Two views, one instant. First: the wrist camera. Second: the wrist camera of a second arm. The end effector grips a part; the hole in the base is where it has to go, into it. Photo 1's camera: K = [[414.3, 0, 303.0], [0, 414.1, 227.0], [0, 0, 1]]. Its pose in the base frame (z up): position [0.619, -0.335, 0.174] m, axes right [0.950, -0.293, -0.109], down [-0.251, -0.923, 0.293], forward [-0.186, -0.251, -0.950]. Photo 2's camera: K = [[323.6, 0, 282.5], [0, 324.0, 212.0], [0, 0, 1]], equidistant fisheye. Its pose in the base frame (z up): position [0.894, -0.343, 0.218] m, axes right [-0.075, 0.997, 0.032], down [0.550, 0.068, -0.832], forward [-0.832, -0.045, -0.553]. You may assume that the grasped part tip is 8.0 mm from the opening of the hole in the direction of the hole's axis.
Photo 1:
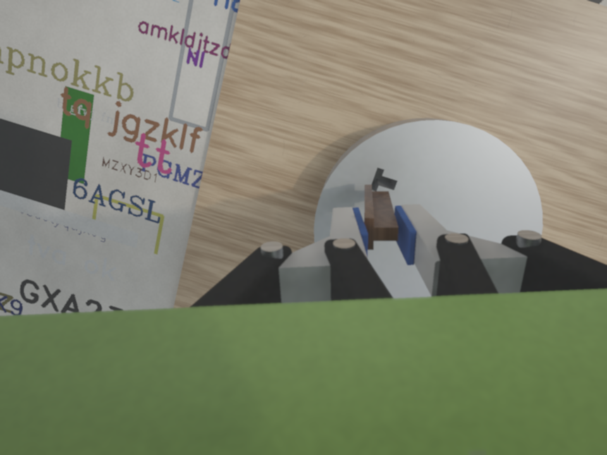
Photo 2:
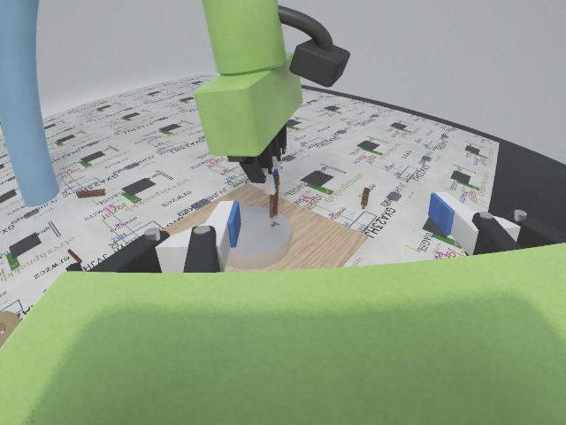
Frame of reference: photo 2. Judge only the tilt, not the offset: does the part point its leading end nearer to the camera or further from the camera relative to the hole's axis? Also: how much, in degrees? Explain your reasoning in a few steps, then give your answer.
If it were straight, the part would be seen about 56° from end-on
It's seen about 57° from end-on
Its back end leans 57 - 56 = 1° further from the camera, so its leading end points nearer to the camera
Final answer: Nearer, 1°
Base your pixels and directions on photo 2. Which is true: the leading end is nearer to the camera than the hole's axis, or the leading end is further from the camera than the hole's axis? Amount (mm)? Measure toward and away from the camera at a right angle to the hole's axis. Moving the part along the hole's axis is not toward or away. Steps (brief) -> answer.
Leading end at (272, 215), hole at (274, 224)
Gap along the axis ≈ 8.0 mm
Pushed straight in, it lands at (272, 222)
Its miss has a component of 2.4 px further from the camera
Scale that way ≈ 0.56 px/mm
Offset = 2.4 / 0.56 = 4.3 mm
Final answer: Further, 4.3 mm
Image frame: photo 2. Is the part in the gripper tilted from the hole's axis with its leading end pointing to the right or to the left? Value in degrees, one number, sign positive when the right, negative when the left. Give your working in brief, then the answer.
Leading end at (272, 215)
30 mm back along its center line: (273, 190)
If it were straight, that would be at (272, 190)
The difference has a component of 0.7 px to the right
At about 1.02 px/mm, that's 0.7 / 1.02 = 0.7 mm
Its back end leans asin(0.7 / 30) = 1° that way, so its leading end points to the left
Final answer: -1
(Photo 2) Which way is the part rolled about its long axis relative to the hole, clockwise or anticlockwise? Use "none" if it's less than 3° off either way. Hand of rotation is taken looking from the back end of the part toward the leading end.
Anticlockwise
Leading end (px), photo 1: (376, 196)
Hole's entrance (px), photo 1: (384, 182)
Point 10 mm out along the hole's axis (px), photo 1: (386, 187)
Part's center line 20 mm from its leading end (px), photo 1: (378, 209)
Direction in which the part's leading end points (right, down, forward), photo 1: [0.14, -0.28, 0.95]
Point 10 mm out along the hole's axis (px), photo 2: (274, 216)
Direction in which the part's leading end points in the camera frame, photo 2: [-0.05, 0.85, 0.53]
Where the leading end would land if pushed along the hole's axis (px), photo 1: (375, 191)
